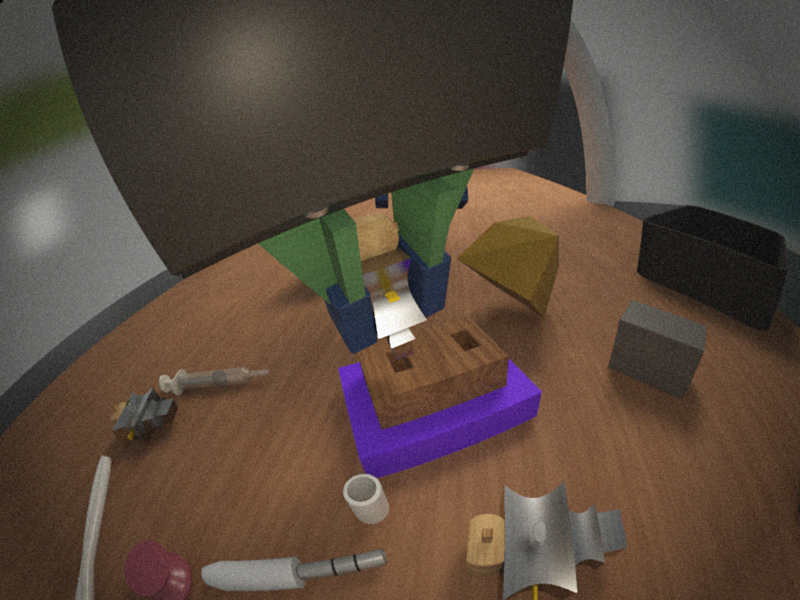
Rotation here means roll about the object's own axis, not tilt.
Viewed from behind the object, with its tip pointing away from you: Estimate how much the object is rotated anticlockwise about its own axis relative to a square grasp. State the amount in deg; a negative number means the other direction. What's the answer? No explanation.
-10

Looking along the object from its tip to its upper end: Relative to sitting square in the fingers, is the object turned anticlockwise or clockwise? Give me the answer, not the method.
Anticlockwise

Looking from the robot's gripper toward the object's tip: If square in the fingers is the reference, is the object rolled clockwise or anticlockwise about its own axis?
Clockwise

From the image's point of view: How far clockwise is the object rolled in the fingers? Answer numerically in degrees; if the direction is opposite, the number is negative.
10
